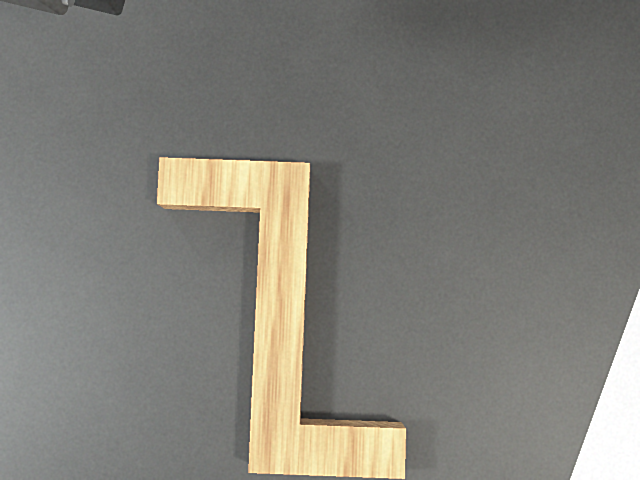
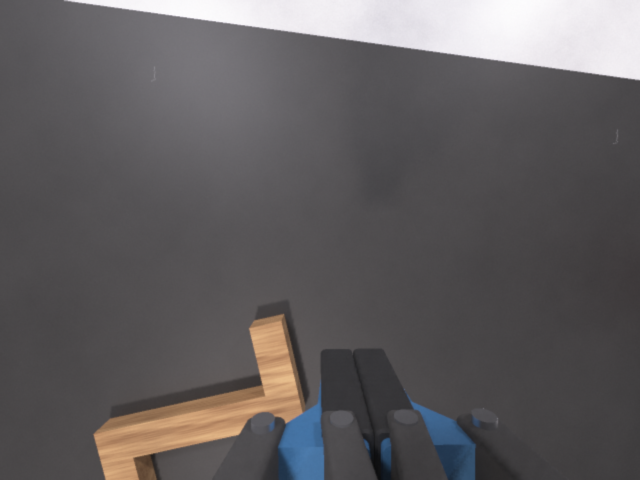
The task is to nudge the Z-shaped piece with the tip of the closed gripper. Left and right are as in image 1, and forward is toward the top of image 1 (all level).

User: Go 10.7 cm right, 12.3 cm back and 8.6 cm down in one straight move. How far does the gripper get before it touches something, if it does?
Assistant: All the way
